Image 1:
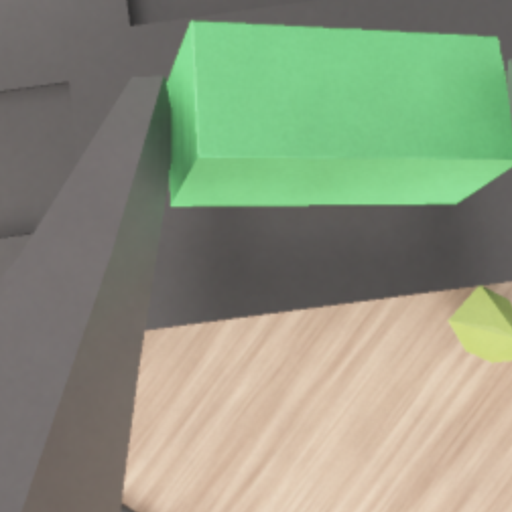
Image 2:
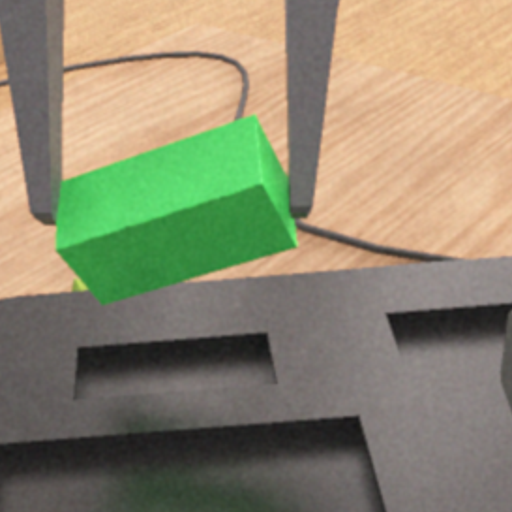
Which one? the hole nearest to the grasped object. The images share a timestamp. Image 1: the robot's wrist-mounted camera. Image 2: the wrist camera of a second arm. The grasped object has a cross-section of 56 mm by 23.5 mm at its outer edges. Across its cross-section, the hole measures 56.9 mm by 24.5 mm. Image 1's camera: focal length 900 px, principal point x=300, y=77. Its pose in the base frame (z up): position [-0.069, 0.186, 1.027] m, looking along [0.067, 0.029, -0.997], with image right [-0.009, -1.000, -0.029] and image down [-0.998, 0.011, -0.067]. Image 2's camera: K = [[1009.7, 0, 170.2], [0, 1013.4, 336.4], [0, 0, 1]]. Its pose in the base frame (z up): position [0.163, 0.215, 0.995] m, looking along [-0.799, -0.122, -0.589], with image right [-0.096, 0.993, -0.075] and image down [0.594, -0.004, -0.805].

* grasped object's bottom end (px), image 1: x=313, y=146
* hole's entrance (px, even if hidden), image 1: x=350, y=115
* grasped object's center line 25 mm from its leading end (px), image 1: x=357, y=95
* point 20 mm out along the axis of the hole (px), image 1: x=352, y=113
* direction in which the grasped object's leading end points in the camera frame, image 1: [-0.28, 0.41, 0.87]
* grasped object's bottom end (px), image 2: x=195, y=243
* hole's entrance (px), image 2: x=173, y=364
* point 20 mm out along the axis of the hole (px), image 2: x=168, y=307
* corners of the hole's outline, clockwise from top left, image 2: x=77, y=347, x=267, y=331, x=277, y=383, x=73, y=399
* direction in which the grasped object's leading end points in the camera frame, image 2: [0.41, 0.51, 0.76]
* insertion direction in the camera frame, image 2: [0.08, 0.80, 0.59]
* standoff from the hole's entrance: 36.2 mm
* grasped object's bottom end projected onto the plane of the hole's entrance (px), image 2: x=202, y=350
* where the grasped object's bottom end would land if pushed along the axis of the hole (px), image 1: x=316, y=144

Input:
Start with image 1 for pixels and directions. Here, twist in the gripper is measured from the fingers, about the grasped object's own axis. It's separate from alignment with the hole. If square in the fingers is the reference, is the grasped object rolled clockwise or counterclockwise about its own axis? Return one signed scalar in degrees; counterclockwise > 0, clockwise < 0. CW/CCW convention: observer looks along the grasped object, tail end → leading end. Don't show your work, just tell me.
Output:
4

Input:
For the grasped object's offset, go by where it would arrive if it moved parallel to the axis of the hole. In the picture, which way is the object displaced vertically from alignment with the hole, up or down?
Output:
Down

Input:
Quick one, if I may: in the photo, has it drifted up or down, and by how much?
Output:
Down, 6.6 mm

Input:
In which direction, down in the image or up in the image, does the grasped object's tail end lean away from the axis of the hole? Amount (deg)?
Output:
up, 20 degrees

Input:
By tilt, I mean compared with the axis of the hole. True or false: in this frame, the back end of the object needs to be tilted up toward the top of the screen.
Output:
False

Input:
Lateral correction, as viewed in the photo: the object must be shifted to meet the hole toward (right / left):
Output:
Right

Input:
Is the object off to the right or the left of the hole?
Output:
It's off to the left.

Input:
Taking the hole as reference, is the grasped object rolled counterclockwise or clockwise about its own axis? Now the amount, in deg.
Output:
clockwise, 5 degrees

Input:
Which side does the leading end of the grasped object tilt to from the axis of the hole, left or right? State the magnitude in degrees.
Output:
left, 18 degrees

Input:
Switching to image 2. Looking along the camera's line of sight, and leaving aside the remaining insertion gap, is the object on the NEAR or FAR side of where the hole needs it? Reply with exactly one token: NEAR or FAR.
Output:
FAR

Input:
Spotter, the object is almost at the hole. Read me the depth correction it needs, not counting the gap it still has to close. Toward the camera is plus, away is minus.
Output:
+5.5 mm
